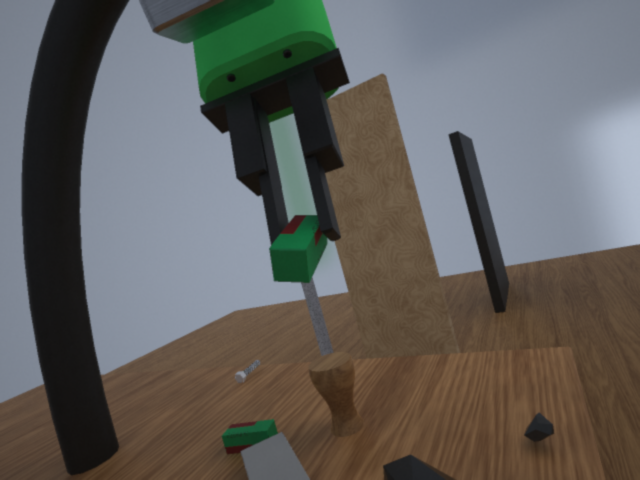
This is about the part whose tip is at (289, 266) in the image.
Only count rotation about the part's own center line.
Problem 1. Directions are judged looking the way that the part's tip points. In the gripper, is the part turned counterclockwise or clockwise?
counterclockwise

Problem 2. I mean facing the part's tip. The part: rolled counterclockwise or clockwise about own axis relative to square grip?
clockwise

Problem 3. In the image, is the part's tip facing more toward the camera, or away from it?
toward

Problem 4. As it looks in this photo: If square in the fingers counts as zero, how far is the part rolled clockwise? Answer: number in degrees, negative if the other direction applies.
16

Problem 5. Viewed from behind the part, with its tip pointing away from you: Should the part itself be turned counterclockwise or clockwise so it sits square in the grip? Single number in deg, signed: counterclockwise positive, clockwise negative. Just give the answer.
-16
